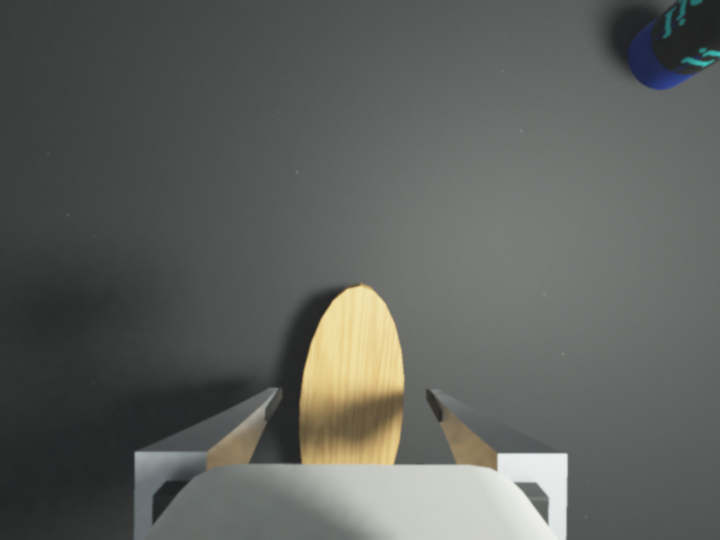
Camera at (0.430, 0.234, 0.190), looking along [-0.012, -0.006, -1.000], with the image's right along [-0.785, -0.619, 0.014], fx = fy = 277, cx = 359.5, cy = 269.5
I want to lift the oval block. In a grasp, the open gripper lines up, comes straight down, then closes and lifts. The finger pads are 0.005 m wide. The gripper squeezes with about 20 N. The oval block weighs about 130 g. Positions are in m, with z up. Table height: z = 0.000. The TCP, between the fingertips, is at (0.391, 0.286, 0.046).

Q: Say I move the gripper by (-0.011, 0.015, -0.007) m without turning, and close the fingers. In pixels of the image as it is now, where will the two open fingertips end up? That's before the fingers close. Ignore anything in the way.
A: (285, 421) and (422, 422)

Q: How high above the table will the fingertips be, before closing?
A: 0.039 m

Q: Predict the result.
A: The fingers miss it, and close on air.
